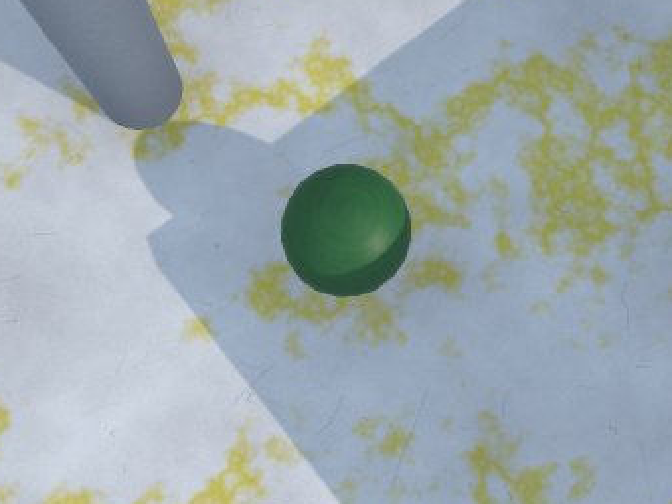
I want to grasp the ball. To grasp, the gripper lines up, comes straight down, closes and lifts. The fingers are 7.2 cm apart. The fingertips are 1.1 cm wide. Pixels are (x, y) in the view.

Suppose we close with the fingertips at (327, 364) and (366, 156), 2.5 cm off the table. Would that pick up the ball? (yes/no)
yes
